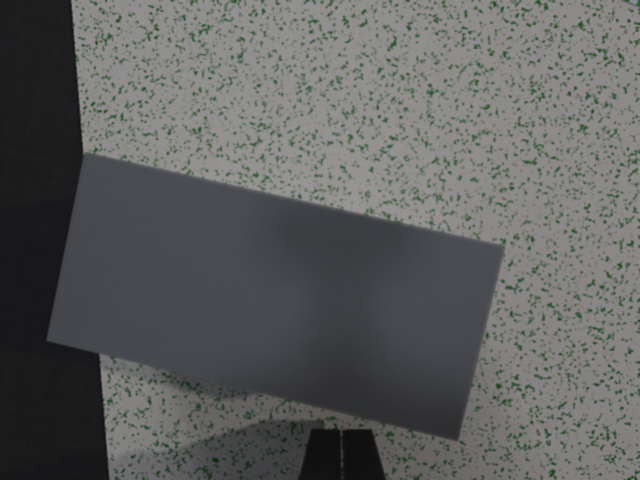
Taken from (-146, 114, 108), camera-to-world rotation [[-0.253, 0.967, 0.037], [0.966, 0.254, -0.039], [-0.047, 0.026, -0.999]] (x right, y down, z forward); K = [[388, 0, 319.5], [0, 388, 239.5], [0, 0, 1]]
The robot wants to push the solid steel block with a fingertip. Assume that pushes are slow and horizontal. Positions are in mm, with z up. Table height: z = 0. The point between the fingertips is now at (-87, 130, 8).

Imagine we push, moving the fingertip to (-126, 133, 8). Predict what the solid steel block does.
It slides, and turns counterclockwise by about 25° (seen from above).

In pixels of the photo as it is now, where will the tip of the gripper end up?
(389, 321)

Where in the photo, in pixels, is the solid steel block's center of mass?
(283, 280)

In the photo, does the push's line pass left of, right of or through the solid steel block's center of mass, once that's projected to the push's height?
Right of it

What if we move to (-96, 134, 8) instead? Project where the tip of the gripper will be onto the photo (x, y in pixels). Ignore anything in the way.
(363, 434)
